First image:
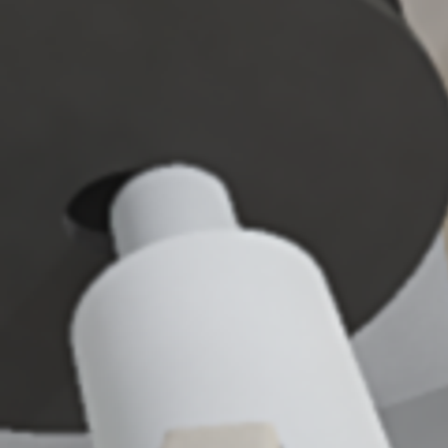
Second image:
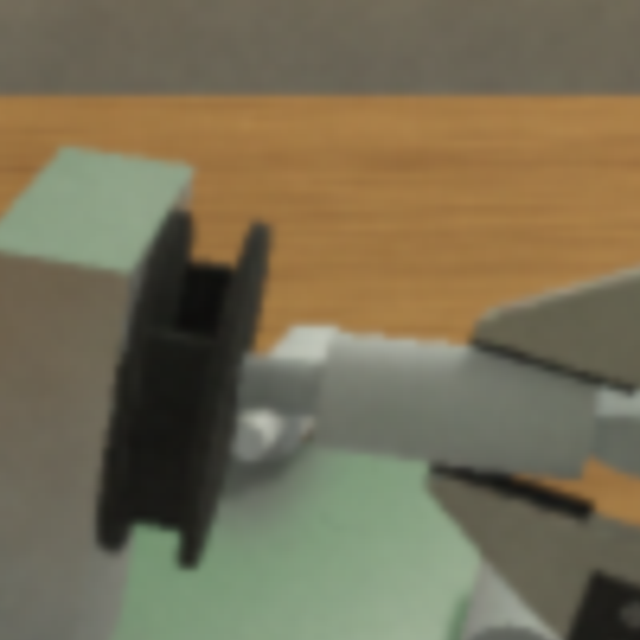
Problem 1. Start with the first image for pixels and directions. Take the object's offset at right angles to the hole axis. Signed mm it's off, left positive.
-3 mm
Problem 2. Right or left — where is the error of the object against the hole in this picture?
Right
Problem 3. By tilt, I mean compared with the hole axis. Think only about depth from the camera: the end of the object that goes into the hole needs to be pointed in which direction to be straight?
Toward the camera
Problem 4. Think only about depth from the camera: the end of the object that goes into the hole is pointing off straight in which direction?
Away from the camera
